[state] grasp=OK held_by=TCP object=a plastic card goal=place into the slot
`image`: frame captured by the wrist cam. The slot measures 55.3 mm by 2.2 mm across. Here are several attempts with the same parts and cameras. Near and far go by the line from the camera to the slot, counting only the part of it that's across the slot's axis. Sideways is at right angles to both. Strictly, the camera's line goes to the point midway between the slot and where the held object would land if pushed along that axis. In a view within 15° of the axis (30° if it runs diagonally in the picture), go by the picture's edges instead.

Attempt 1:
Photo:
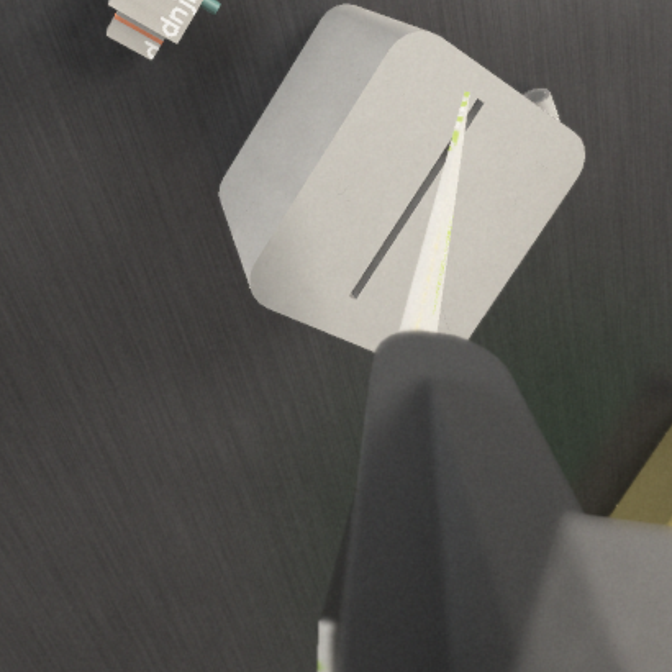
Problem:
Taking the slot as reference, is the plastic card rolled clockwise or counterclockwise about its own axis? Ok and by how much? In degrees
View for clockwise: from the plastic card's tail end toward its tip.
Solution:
32° counterclockwise
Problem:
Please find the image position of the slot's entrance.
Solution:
[415, 201]
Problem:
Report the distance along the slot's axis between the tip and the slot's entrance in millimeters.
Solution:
26.3 mm

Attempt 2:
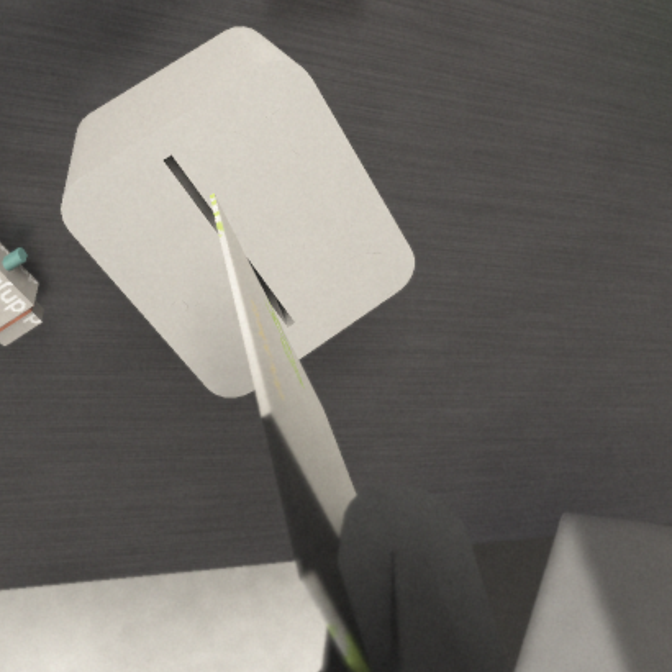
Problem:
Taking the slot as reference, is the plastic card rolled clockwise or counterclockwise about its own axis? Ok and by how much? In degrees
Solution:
8° clockwise
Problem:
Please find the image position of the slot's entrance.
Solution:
[234, 247]
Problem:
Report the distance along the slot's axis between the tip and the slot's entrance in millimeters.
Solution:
29.1 mm

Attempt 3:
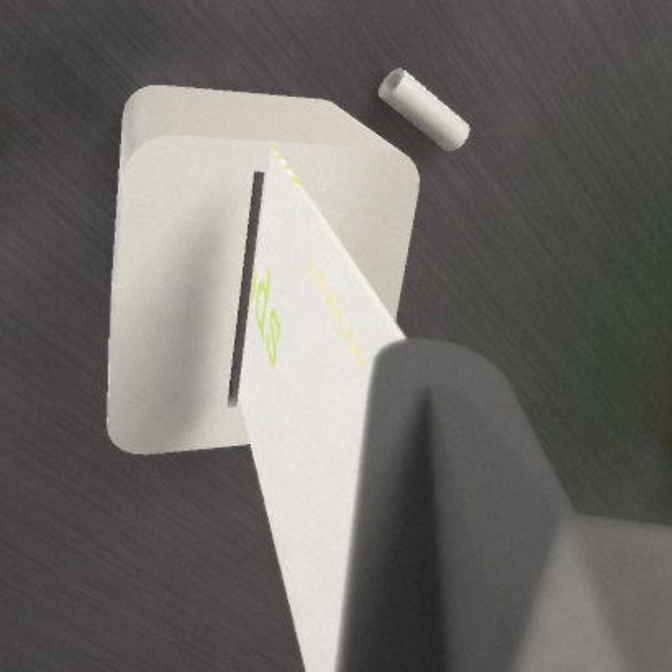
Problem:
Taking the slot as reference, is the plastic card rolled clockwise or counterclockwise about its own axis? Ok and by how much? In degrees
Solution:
0°
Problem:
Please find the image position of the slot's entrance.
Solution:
[244, 294]
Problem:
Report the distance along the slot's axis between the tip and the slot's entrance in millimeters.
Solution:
10.8 mm
